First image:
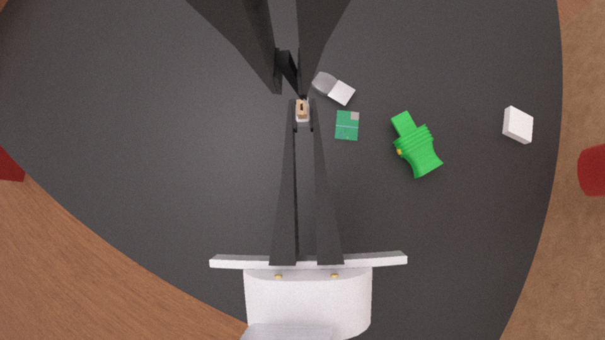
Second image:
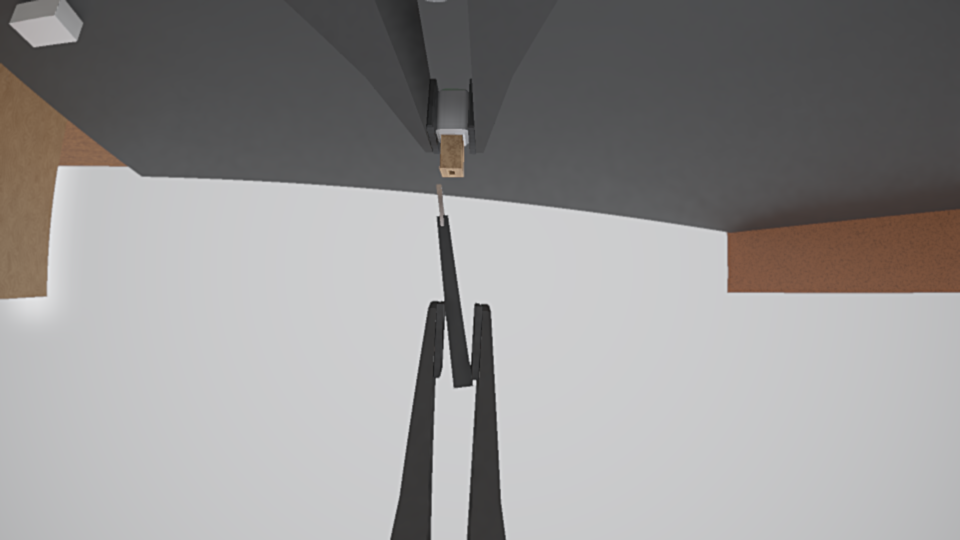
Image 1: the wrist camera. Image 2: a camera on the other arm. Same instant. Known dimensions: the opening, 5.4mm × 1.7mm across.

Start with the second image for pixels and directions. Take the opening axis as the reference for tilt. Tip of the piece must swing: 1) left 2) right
2

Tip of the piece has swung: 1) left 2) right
1

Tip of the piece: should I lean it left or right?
Right.

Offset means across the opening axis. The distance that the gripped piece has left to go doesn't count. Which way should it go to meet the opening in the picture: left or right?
Right

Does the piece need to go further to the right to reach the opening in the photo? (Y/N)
Y

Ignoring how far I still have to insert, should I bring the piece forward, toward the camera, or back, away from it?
I should bring it forward.
